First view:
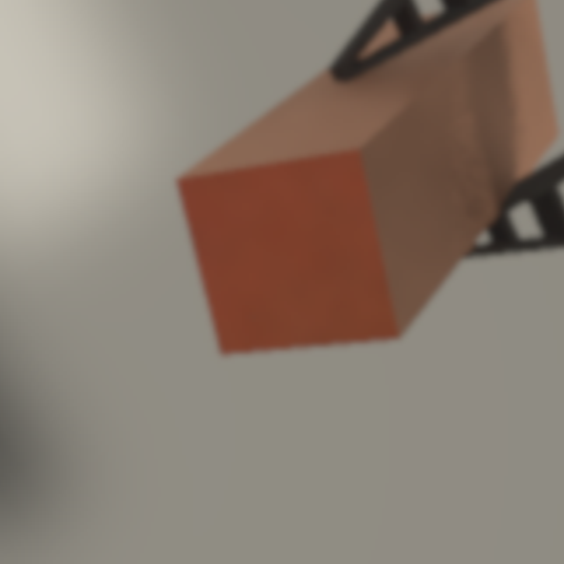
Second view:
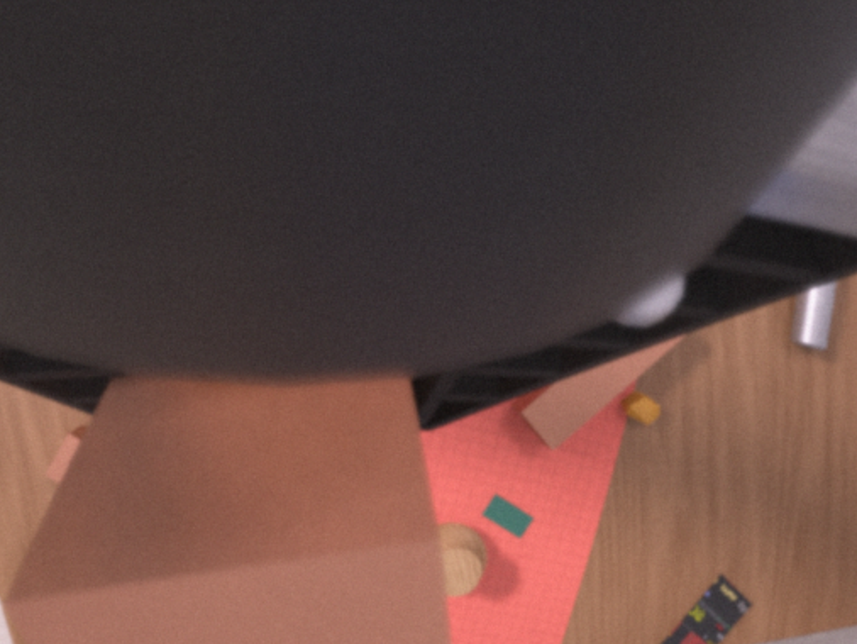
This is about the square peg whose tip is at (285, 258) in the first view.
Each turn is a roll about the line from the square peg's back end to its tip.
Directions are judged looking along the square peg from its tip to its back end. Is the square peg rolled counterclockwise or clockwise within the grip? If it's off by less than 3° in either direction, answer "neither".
clockwise
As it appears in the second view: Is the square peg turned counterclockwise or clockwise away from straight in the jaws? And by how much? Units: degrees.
12.1° counterclockwise
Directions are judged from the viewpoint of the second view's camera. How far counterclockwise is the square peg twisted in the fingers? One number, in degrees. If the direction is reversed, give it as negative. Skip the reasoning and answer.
12.1
